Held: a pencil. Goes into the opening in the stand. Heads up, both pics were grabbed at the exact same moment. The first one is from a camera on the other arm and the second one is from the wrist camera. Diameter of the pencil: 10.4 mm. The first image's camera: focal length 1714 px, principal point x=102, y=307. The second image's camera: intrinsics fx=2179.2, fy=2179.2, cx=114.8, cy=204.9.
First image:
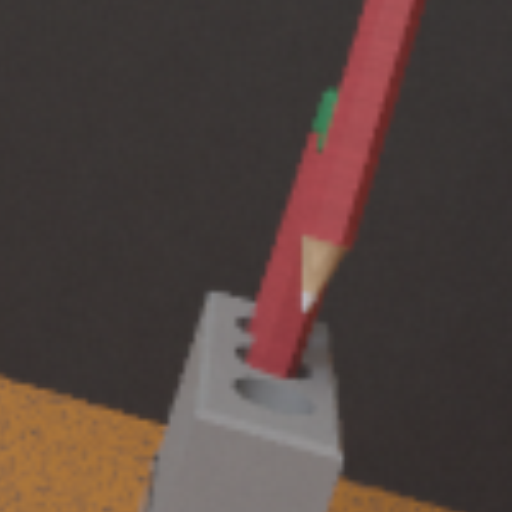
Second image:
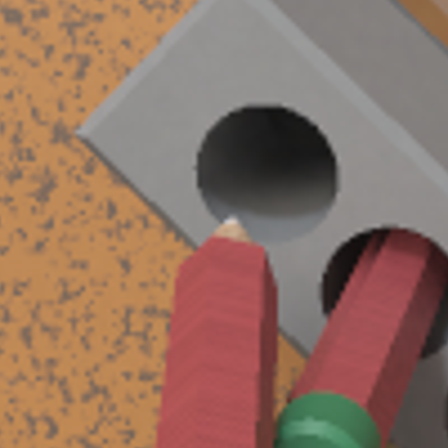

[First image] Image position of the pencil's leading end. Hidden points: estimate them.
x=304, y=310

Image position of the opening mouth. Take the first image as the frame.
x=273, y=396

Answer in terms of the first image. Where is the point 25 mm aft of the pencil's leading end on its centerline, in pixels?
x=342, y=182

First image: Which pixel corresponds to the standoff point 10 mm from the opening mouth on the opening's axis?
x=289, y=348

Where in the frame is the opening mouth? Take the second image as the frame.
x=266, y=174

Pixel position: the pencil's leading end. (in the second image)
x=232, y=222

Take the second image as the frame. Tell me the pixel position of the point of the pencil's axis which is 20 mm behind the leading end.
x=225, y=310

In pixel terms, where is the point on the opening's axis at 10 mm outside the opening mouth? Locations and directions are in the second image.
x=248, y=198

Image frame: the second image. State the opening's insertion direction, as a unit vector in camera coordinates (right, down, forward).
[0.26, -0.27, 0.93]

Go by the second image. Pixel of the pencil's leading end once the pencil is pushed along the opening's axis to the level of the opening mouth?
x=265, y=177

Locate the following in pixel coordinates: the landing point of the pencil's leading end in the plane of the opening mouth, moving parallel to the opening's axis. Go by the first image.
x=275, y=396

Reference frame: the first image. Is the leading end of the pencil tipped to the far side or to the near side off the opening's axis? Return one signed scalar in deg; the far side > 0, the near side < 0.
-13

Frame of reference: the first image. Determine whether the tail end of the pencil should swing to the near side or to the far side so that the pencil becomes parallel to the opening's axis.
near side

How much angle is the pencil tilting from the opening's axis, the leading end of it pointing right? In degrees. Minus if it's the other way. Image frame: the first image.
2

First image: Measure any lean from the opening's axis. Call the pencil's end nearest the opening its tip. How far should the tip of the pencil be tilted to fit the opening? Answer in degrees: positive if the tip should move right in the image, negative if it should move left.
-2°
